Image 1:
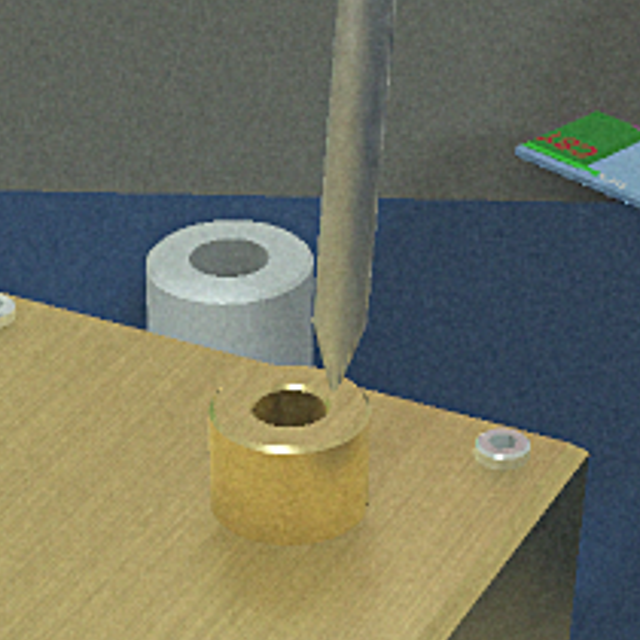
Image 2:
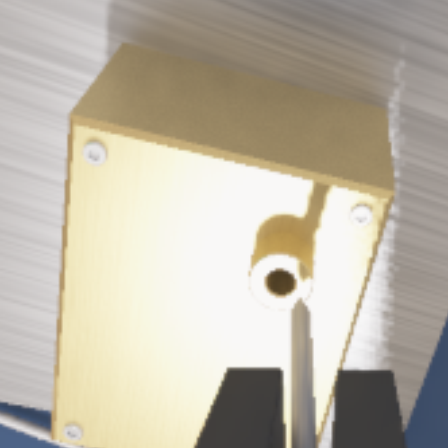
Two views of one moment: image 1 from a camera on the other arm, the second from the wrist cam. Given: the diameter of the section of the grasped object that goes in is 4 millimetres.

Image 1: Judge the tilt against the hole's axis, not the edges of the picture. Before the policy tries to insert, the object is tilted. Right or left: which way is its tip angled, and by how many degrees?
Left, 3.0 degrees
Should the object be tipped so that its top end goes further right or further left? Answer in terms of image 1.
left
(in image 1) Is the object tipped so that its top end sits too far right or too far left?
right
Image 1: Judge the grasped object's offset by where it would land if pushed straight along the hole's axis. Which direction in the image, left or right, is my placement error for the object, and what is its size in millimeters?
Right, 3.4 mm
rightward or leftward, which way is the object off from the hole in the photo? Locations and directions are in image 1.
rightward
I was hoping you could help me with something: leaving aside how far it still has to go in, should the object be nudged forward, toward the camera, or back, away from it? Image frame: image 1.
back
